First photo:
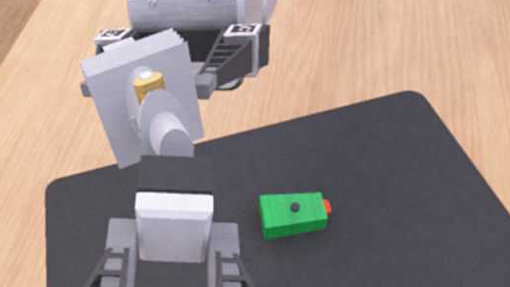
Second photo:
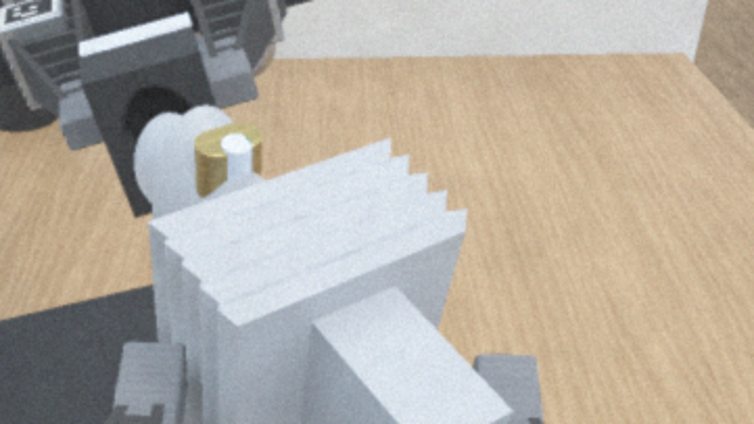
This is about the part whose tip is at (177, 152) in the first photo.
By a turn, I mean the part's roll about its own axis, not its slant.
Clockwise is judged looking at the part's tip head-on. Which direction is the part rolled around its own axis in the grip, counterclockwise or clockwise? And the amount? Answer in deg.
5° counterclockwise
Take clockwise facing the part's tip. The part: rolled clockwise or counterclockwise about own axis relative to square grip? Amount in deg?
5° counterclockwise
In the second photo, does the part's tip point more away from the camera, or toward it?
Away
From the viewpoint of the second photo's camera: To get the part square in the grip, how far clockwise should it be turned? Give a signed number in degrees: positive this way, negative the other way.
-5
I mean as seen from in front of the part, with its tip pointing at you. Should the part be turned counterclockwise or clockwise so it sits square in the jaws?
Clockwise
